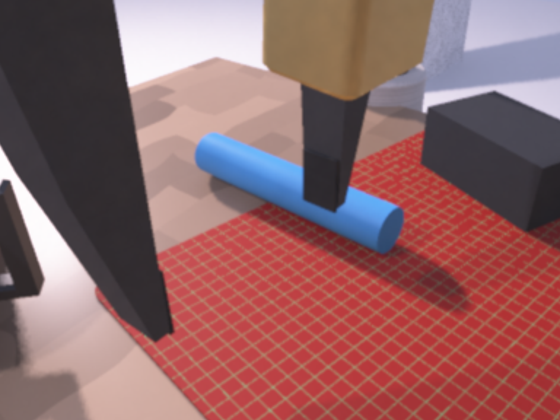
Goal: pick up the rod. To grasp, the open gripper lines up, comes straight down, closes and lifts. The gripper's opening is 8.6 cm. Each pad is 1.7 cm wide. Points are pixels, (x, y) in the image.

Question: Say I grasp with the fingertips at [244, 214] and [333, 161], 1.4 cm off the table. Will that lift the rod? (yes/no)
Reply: yes
